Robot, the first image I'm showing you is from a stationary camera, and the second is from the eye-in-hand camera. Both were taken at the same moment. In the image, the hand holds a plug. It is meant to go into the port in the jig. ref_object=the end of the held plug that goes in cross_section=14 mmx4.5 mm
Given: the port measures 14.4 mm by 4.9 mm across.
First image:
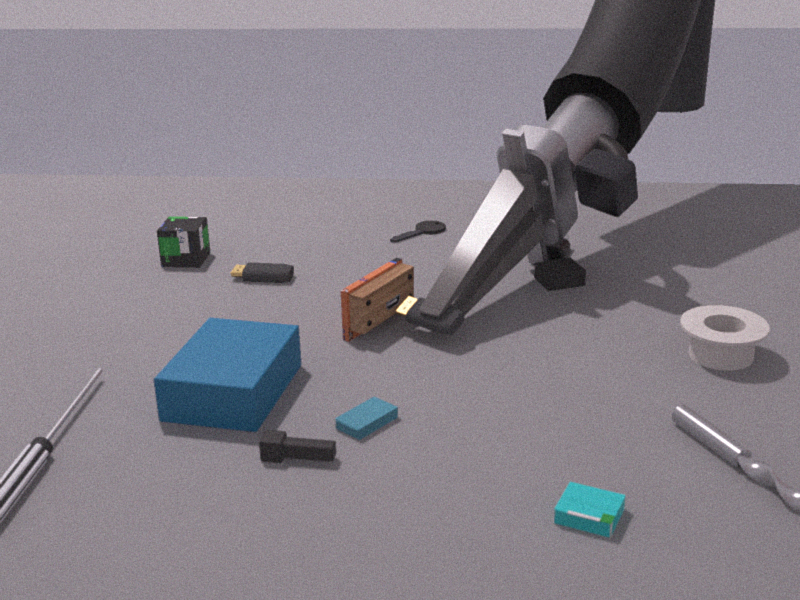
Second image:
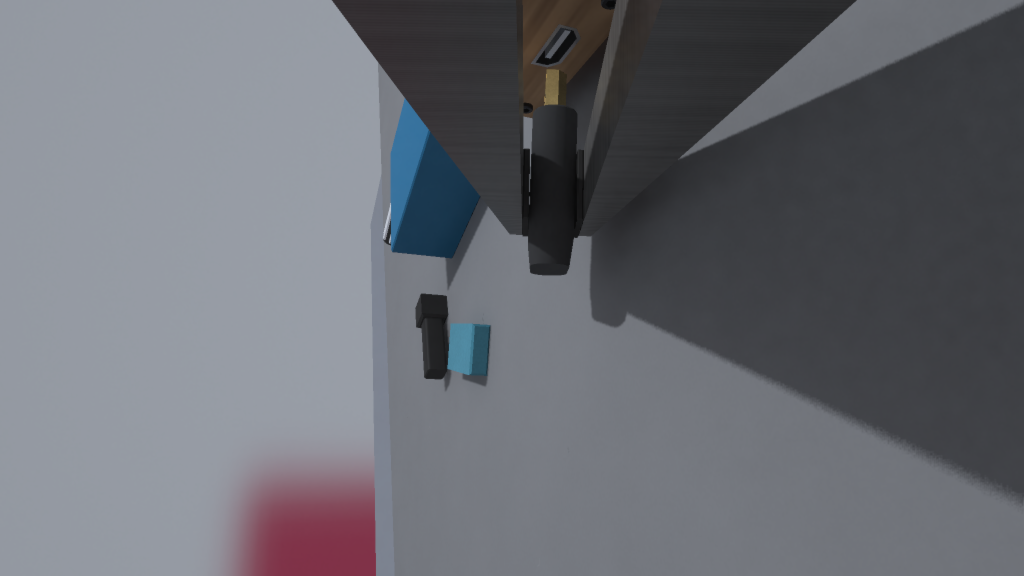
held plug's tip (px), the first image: [403, 306]
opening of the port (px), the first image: [393, 302]
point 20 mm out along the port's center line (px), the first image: [419, 309]
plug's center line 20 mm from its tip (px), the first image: [427, 314]
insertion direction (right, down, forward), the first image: [-0.83, -0.22, 0.51]
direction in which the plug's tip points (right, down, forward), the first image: [-0.78, -0.25, 0.57]
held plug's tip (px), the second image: [555, 83]
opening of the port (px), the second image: [557, 48]
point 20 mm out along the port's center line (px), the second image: [557, 129]
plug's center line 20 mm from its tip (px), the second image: [552, 169]
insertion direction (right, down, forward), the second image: [0.01, -0.98, 0.21]
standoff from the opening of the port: 8.3 mm
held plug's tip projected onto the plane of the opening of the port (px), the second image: [555, 50]
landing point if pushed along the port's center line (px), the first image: [392, 303]

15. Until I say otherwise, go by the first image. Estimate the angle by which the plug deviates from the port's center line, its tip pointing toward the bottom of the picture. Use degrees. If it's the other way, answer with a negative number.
-3

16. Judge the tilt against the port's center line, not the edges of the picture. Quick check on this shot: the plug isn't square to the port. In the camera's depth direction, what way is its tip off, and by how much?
Away from the camera, 5°

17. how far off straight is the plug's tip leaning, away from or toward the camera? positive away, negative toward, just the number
+5°

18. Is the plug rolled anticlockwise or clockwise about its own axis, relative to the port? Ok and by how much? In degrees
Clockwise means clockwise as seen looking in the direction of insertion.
21° anticlockwise

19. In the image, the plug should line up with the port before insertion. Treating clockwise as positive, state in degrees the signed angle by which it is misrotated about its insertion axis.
-21°

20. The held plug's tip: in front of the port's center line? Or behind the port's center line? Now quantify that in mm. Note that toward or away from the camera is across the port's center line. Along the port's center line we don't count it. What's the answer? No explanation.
0.9 mm in front

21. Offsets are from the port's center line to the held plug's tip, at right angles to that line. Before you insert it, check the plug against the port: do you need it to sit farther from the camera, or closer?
Farther

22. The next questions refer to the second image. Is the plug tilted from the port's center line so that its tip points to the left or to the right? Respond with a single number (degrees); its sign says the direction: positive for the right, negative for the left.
2
